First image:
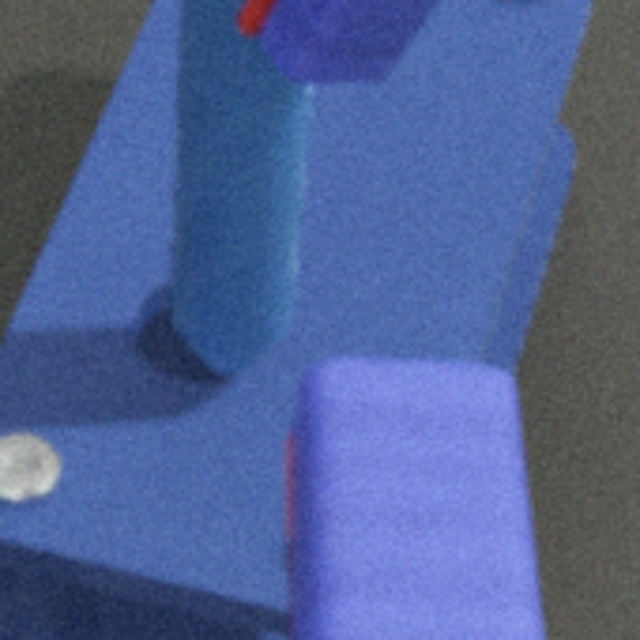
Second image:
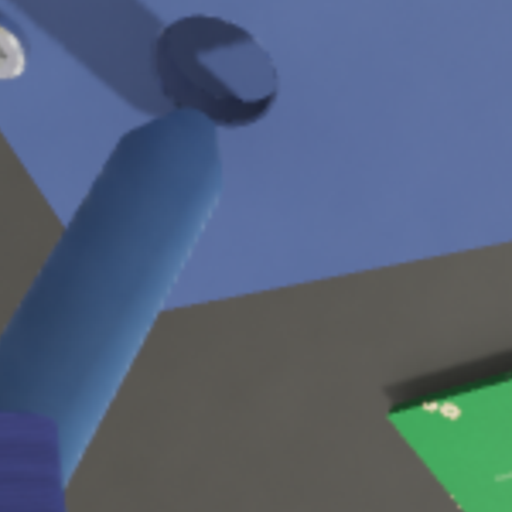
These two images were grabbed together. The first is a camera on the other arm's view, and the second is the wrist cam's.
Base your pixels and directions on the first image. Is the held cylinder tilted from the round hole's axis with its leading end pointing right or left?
left
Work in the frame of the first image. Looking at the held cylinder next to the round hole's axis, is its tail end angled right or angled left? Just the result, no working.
right
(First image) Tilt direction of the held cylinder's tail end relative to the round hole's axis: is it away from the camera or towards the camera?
towards
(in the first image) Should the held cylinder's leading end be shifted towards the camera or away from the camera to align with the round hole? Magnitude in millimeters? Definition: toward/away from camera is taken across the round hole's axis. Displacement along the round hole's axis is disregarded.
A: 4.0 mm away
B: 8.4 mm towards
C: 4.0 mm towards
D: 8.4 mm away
A
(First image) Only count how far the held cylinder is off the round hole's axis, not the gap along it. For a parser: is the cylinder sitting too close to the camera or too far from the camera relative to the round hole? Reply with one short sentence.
It is too close to the camera.
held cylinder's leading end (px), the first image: [229, 350]
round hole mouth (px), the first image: [199, 325]
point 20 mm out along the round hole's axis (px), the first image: [195, 150]
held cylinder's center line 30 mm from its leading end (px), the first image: [244, 85]
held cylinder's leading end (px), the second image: [192, 128]
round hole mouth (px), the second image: [212, 71]
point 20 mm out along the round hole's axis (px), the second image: [114, 226]
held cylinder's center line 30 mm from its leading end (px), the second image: [42, 391]
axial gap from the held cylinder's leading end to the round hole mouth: 2.0 mm
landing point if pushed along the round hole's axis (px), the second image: [201, 114]
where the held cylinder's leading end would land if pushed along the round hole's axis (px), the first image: [229, 367]
